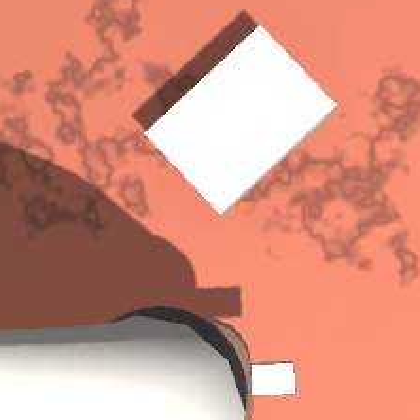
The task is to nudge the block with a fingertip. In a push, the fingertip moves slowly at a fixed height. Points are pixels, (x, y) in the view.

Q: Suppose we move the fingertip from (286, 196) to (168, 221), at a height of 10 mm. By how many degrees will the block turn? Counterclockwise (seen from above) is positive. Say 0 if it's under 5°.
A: -19
